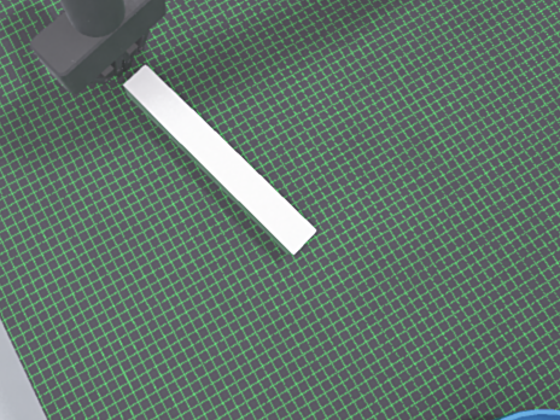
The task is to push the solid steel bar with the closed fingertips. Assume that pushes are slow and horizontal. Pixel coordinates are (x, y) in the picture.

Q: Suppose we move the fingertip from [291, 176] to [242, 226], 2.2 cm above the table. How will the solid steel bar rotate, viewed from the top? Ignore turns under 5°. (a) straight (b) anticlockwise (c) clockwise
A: c
